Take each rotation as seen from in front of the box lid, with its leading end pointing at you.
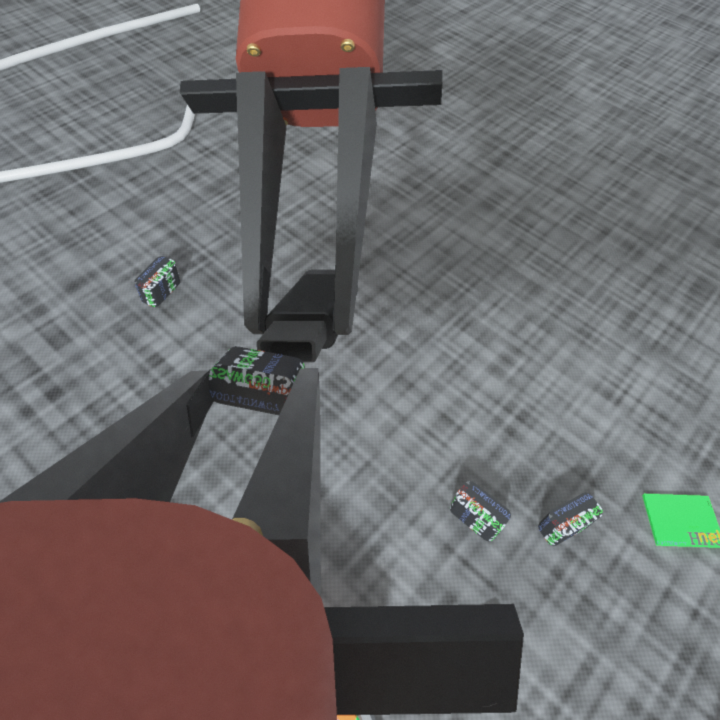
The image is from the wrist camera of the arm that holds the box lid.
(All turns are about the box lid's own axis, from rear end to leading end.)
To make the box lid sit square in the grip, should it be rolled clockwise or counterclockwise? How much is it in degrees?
Clockwise, 11 degrees
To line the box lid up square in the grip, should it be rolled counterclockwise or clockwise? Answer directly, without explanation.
Clockwise
